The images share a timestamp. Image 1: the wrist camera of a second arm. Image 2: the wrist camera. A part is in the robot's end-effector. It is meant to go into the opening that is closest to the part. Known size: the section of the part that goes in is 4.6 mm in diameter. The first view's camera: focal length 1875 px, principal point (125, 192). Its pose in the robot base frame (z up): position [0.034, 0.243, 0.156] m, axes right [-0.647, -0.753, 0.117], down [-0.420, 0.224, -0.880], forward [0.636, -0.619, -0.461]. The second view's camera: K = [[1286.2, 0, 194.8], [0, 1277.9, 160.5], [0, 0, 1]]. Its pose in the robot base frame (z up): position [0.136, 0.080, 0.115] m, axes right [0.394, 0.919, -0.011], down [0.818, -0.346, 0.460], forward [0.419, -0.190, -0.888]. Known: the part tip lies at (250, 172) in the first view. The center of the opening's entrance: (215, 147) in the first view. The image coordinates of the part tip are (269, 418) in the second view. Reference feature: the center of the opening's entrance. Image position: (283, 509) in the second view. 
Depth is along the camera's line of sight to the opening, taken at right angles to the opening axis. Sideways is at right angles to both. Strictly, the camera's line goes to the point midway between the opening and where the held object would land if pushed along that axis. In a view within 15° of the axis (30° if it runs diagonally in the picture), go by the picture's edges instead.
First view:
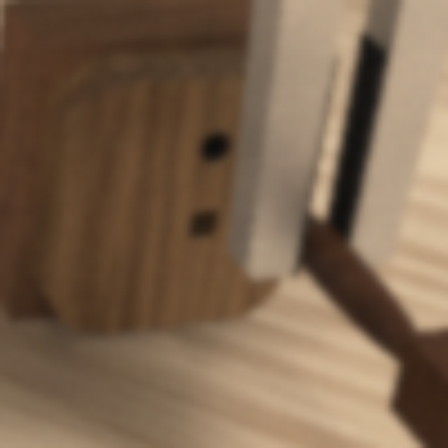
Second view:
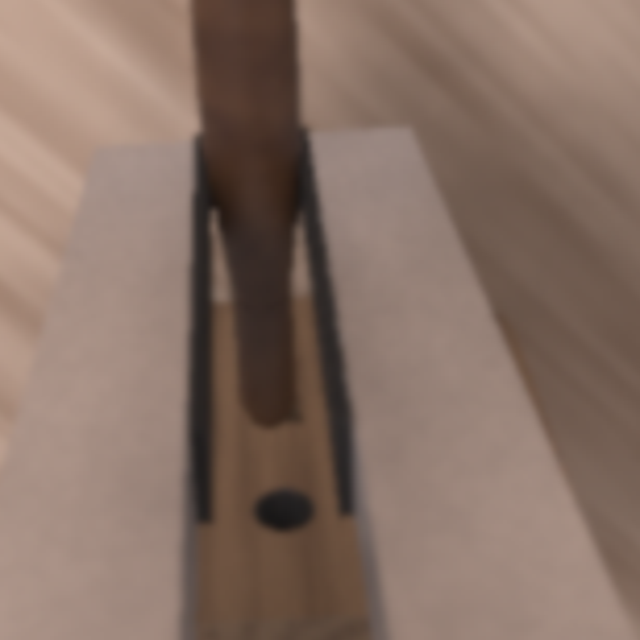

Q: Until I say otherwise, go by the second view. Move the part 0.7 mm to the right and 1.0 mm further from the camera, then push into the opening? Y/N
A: Yes. It's already straight, so go ahead.
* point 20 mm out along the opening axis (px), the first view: (273, 211)
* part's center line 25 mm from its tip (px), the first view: (328, 259)
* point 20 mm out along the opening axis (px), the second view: (271, 308)
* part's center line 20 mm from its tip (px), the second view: (255, 194)
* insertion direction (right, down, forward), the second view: [0.08, 0.89, 0.46]
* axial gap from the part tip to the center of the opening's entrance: 10.4 mm
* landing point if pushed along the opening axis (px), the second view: (276, 519)
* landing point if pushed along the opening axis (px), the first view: (220, 140)
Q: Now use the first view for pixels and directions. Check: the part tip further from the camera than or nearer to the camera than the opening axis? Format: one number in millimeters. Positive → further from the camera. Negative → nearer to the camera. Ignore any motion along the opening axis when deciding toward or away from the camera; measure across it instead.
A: -0.3
